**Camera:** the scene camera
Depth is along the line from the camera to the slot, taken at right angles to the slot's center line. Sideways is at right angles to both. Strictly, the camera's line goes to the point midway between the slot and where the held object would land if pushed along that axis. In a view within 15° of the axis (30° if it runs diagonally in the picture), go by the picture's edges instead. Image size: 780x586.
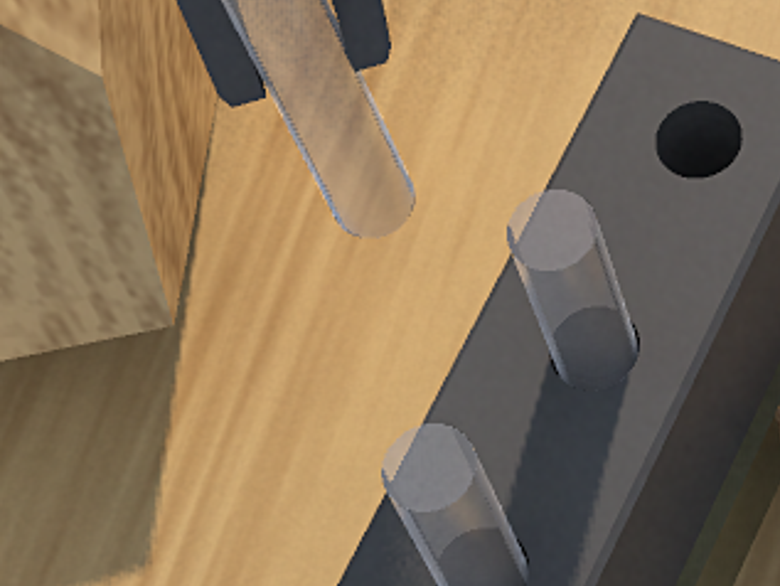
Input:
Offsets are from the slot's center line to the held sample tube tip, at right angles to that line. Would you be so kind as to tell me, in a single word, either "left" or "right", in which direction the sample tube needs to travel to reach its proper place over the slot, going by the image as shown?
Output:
right
